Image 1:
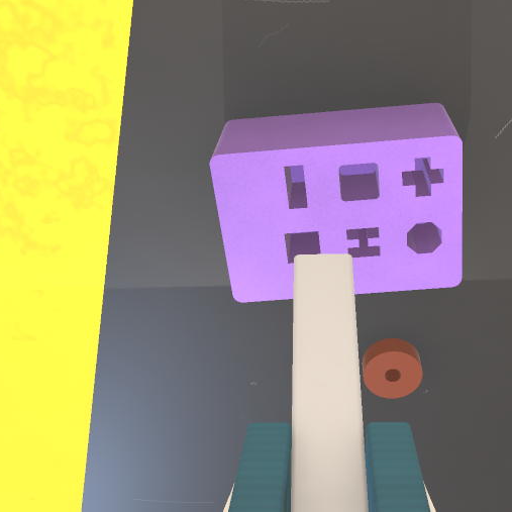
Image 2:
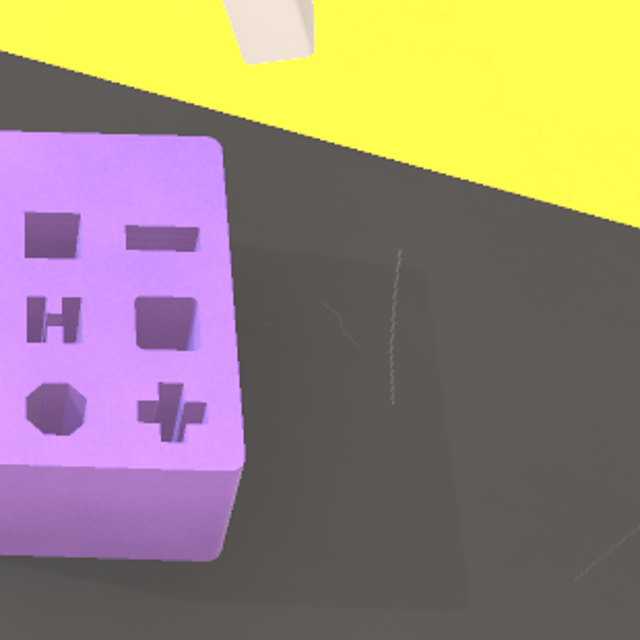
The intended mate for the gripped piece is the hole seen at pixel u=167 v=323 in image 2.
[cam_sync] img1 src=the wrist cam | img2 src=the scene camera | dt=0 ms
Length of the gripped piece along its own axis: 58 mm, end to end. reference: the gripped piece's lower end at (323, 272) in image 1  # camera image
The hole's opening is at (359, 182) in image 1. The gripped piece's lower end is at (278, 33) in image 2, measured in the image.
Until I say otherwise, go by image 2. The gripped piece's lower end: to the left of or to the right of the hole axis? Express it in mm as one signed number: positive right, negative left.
8.9

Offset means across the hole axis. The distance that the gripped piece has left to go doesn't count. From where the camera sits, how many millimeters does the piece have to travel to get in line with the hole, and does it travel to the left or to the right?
8.9 mm, to the left

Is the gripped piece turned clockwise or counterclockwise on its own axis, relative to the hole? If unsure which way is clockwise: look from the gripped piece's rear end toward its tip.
clockwise

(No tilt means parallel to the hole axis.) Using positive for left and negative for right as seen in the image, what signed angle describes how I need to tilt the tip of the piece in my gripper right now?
19°

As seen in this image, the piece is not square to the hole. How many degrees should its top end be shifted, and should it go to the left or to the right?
19 degrees, to the right

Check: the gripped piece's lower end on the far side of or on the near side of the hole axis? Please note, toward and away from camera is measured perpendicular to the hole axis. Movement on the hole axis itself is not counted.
far side
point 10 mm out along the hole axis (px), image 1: (360, 195)
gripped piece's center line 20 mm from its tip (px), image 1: (325, 352)
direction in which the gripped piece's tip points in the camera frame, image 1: [-0.02, -0.74, 0.68]
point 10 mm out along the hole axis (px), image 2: (173, 293)
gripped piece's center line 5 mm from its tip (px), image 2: (272, 15)
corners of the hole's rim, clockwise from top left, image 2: (134, 295), (198, 297), (201, 351), (136, 349)
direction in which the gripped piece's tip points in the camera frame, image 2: [0.35, 0.58, 0.74]
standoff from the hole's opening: 74.2 mm
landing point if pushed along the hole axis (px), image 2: (223, 281)
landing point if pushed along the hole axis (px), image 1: (324, 150)

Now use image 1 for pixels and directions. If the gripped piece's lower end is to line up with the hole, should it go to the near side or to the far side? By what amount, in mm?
11.2 mm to the far side

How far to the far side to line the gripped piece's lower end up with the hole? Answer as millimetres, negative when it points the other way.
11.2
